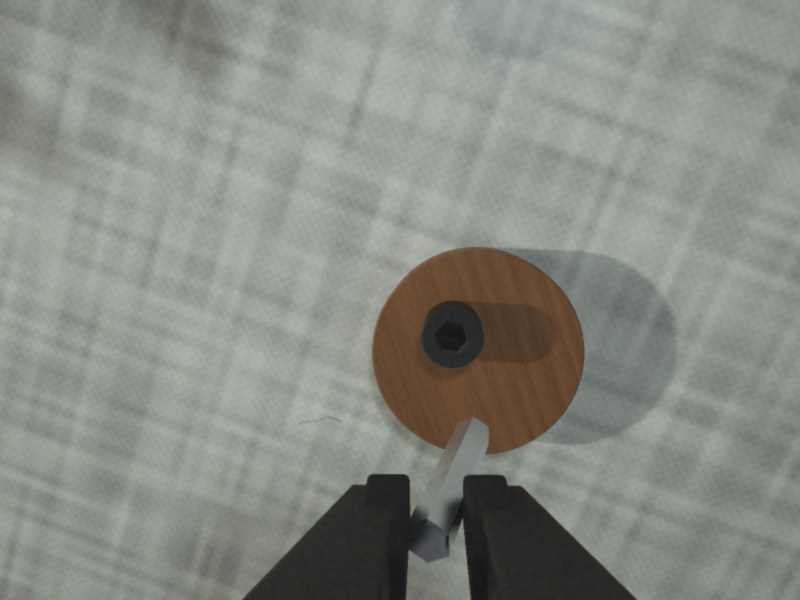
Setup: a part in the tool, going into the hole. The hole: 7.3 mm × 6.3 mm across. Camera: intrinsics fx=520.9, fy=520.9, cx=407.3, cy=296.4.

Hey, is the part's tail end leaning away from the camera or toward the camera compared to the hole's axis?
away
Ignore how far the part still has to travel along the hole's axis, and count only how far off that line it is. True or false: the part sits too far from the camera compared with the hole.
True
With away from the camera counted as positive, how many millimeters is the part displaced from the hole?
13 mm
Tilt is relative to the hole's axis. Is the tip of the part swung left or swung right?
It's swung right.
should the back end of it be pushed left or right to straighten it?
right
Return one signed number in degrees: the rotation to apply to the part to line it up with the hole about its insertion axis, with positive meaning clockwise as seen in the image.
-18
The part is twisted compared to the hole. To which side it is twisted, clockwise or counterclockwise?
Clockwise
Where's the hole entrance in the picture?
(452, 338)
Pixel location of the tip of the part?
(473, 432)
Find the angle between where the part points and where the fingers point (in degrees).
15°
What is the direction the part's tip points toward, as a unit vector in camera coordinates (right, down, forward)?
[0.30, -0.20, 0.93]
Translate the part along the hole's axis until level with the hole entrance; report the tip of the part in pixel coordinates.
(469, 388)
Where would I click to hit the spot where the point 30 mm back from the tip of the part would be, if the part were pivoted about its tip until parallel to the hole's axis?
(481, 524)
